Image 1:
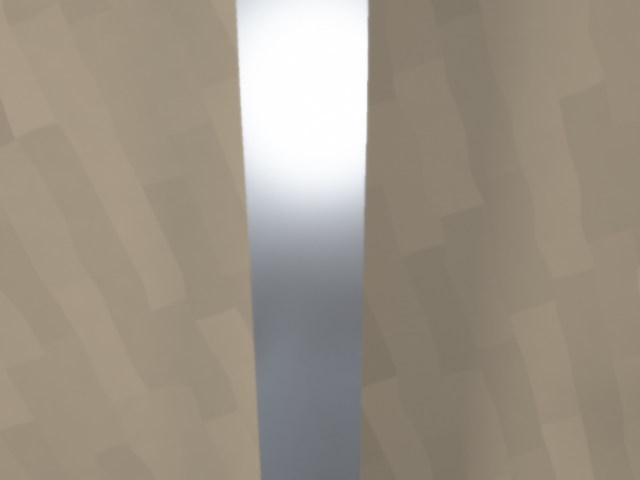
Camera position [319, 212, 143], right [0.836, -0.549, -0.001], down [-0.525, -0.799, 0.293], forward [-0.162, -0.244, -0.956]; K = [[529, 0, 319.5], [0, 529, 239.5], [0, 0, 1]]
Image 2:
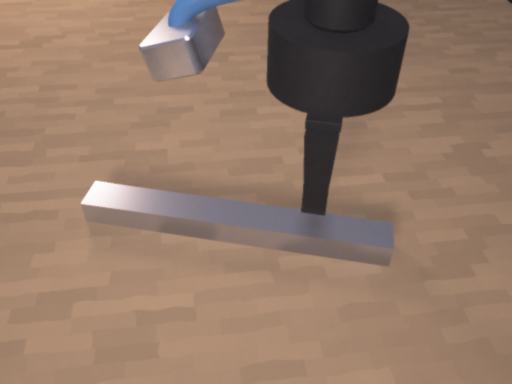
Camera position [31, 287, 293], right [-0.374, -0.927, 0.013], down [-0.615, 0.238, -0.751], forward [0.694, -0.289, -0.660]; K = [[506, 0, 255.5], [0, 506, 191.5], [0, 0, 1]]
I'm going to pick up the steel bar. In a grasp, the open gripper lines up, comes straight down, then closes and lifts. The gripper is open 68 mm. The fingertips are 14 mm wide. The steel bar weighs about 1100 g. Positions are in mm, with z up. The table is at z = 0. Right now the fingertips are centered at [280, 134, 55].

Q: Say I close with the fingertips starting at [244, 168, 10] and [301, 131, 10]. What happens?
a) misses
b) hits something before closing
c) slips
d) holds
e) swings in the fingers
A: e
